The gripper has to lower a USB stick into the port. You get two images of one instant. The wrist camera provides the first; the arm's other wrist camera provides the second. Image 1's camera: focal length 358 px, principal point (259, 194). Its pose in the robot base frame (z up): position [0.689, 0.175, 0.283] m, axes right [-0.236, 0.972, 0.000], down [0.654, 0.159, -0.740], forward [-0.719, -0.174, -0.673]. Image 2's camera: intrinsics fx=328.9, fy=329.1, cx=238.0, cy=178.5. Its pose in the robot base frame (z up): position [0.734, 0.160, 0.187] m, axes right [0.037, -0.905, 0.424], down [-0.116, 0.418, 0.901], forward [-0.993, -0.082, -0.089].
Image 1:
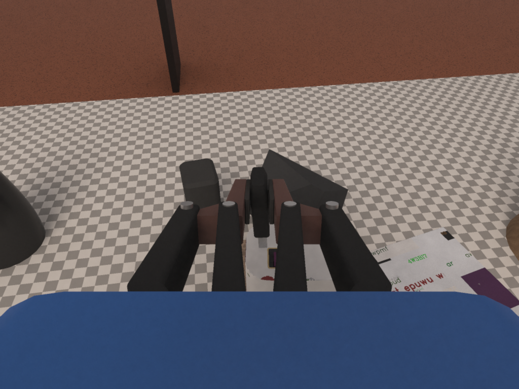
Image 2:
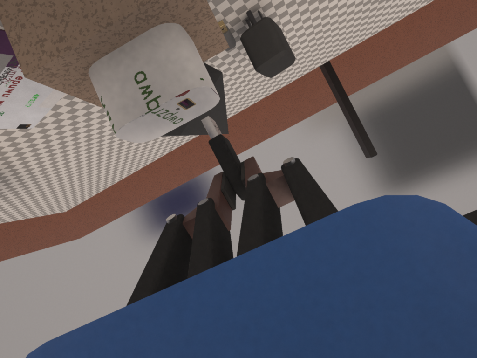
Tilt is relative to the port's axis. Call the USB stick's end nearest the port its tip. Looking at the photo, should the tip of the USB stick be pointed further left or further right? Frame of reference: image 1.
It should be pointed further left.

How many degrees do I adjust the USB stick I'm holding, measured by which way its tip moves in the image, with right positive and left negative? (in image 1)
-3°

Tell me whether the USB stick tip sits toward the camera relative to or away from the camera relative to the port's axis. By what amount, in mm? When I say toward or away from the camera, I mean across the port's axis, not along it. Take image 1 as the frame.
3 mm away

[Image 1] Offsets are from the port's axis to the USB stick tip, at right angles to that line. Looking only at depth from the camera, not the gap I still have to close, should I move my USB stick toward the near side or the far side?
Toward the near side.

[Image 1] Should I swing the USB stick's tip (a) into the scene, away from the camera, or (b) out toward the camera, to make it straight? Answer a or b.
b

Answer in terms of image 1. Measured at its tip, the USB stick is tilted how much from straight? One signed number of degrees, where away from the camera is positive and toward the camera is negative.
+4°

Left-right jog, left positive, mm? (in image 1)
-6 mm

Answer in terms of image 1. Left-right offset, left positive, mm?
6 mm
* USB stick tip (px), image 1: (262, 238)
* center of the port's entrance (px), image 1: (273, 257)
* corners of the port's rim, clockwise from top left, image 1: (268, 248), (277, 248), (278, 267), (269, 267)
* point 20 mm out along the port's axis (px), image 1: (274, 233)
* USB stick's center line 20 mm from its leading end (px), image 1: (261, 214)
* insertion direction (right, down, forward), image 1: [0.00, 0.74, 0.67]
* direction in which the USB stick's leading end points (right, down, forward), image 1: [0.05, 0.70, 0.72]
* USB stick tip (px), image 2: (208, 120)
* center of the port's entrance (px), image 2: (186, 104)
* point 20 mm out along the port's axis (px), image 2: (202, 138)
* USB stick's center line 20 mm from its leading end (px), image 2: (225, 153)
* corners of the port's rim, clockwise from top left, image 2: (177, 103), (187, 98), (194, 104), (186, 109)
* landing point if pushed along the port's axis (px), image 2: (198, 100)
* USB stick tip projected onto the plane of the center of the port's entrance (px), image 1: (262, 253)

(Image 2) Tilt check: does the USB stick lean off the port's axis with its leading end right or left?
left

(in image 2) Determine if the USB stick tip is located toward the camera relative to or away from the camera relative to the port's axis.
away
